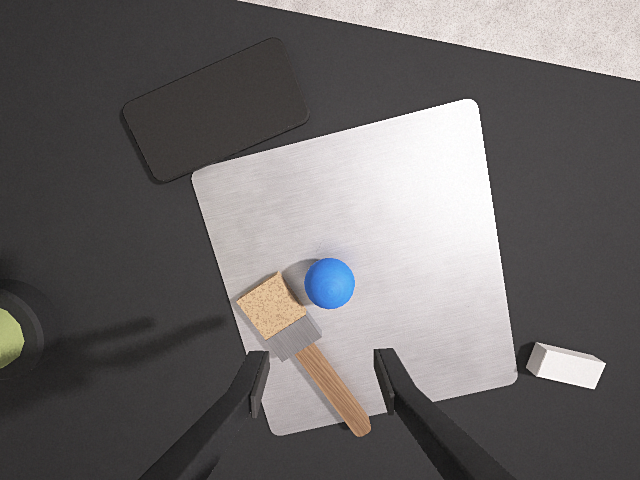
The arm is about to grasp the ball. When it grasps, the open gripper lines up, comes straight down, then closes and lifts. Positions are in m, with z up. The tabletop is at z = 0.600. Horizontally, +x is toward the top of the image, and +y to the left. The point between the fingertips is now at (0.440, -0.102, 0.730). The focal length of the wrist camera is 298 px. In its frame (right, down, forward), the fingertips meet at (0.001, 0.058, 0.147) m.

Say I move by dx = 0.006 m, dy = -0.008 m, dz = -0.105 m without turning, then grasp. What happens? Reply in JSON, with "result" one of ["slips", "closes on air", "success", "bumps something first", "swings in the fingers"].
{"result": "success"}
